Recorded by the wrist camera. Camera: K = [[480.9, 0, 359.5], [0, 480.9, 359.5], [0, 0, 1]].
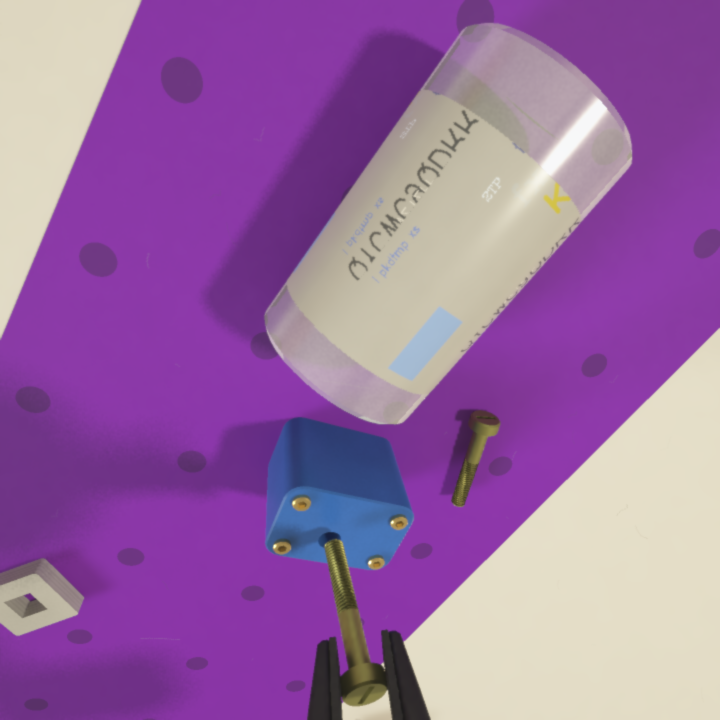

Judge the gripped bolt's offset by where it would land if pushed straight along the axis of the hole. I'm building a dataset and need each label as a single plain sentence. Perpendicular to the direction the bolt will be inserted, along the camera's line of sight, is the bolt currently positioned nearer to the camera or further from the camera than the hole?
It is positioned nearer to the camera.

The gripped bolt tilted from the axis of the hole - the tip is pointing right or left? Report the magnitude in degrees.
left, 4.7°

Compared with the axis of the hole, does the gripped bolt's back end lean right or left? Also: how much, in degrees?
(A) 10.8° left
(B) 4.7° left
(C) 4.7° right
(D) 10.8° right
C

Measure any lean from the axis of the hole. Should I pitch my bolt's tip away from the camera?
Yes.

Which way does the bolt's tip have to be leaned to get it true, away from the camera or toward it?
Away

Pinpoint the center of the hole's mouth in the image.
[329, 540]

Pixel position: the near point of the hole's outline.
[328, 532]

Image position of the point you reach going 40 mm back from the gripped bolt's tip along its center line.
[363, 684]

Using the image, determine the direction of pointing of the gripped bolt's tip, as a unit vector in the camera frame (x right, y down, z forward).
[-0.23, -0.53, 0.82]

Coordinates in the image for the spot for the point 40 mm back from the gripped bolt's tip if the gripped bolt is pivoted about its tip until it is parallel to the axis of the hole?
[349, 680]

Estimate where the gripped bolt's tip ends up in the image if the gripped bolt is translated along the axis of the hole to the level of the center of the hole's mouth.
[332, 531]
